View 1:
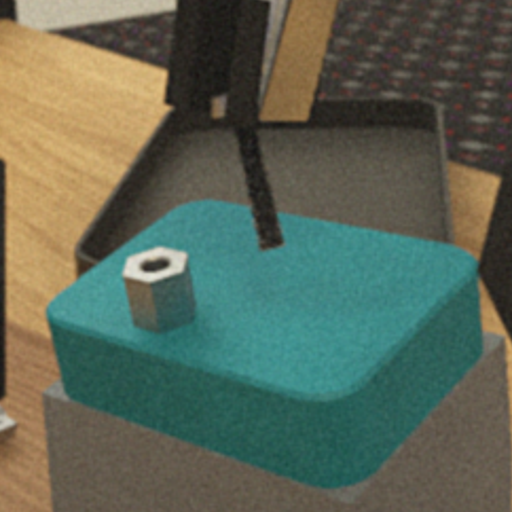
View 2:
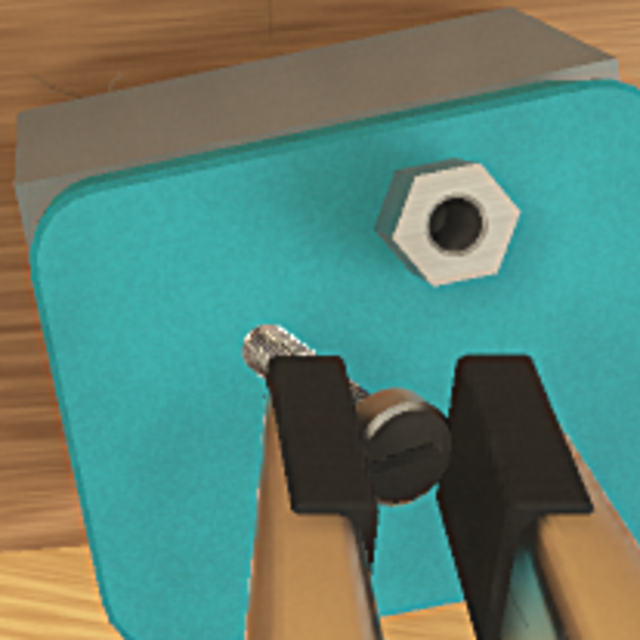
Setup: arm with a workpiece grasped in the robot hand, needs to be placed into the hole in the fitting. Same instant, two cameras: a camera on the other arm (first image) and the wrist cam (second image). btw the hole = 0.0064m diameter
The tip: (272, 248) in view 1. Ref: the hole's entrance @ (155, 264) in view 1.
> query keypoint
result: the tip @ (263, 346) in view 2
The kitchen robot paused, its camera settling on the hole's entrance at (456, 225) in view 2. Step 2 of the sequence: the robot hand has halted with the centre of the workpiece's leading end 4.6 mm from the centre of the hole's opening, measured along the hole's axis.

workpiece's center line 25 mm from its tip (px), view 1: (245, 131)
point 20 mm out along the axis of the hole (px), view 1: (139, 183)
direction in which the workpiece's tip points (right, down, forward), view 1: [0.24, 0.97, 0.05]
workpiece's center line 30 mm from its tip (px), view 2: (389, 443)
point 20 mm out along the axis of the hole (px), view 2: (497, 240)
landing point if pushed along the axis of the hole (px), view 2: (260, 341)
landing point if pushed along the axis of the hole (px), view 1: (275, 267)
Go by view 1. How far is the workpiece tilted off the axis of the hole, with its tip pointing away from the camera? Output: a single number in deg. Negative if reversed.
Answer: -22
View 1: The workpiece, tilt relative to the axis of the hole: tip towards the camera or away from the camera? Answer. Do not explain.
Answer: towards
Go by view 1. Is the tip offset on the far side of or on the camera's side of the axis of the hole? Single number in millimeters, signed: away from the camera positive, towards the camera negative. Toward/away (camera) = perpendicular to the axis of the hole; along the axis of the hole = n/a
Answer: -9.8
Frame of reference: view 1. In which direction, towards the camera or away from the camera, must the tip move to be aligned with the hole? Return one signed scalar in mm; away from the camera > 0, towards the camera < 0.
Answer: 9.8
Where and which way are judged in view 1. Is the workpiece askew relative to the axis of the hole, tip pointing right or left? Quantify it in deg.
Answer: right, 3°
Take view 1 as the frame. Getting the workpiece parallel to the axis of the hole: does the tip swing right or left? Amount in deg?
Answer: left, 3°
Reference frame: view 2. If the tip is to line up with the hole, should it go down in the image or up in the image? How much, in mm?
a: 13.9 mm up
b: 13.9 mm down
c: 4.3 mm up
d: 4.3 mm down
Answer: a
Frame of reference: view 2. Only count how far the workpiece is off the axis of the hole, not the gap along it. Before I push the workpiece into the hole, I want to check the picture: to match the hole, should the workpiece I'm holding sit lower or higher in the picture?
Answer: higher
